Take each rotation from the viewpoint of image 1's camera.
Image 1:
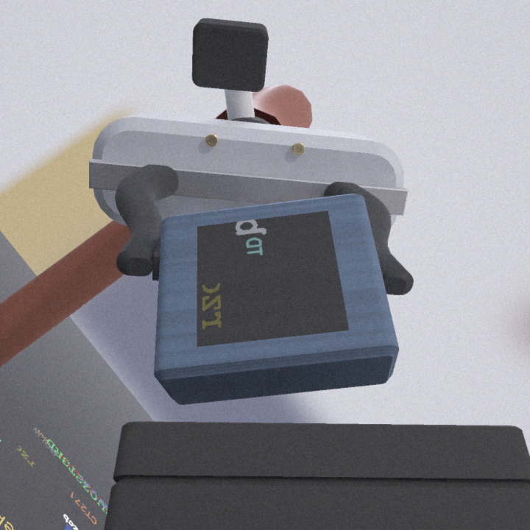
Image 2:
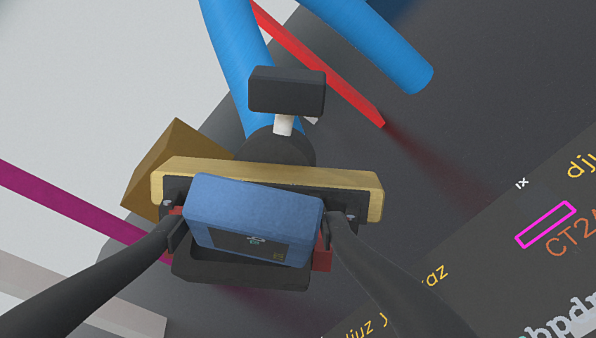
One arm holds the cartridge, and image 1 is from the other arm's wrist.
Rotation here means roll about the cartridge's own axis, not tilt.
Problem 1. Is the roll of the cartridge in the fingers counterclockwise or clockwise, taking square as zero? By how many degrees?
counterclockwise, 13 degrees

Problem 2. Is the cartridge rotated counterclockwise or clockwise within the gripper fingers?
counterclockwise

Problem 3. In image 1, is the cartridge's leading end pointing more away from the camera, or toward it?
toward
